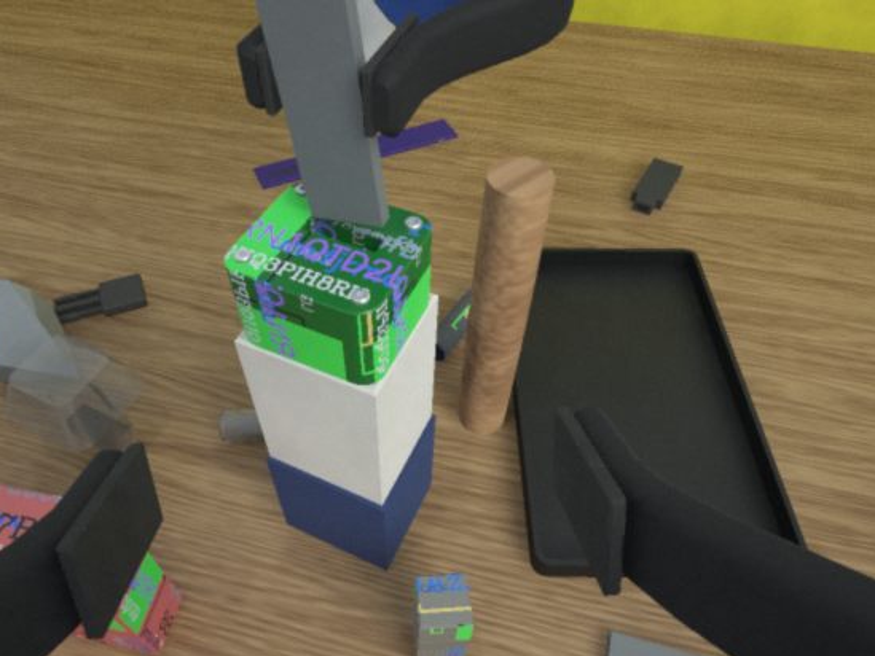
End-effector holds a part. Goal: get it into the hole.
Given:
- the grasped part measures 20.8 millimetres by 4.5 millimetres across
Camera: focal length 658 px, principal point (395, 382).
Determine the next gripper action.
Swing the part's top 6.1° right and 3.8° toward the camera, pivoting on its bottom. Twist it 4.0° clockwise, as seen from its top. Shift the part 2 mm left and 3 mm toward the camera. Then guide it straight in.
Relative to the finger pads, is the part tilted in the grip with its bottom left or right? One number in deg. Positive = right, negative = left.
+7.1
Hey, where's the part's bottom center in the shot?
(350, 217)
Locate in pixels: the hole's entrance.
(343, 234)
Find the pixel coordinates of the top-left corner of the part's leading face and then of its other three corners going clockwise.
(319, 207), (389, 217), (382, 227), (311, 217)
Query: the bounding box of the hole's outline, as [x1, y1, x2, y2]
[303, 217, 384, 252]
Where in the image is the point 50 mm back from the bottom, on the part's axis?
(307, 15)
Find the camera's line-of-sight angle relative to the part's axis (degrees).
55.5°
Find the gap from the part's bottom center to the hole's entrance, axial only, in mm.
3 mm
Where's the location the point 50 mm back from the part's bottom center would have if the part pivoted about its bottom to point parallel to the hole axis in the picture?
(334, 19)
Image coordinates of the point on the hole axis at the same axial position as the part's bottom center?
(342, 225)
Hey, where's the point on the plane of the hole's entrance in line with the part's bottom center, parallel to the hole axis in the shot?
(350, 226)
